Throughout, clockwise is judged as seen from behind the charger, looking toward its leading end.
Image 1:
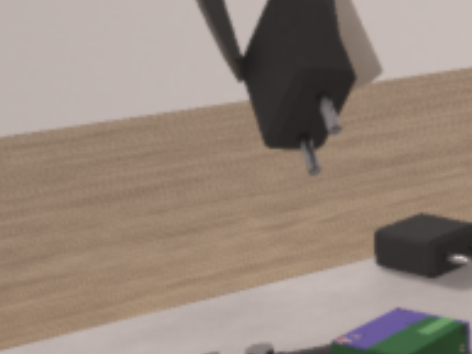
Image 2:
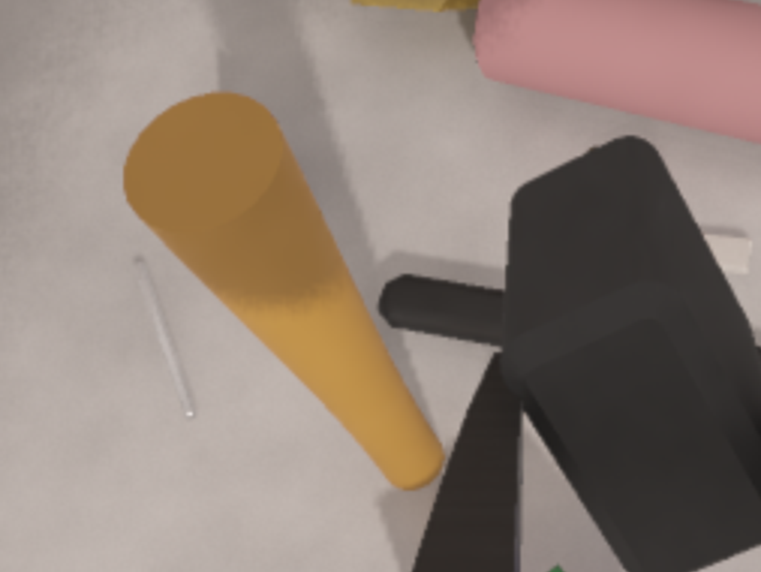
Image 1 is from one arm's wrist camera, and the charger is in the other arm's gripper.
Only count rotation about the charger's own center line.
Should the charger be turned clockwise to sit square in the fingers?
Yes
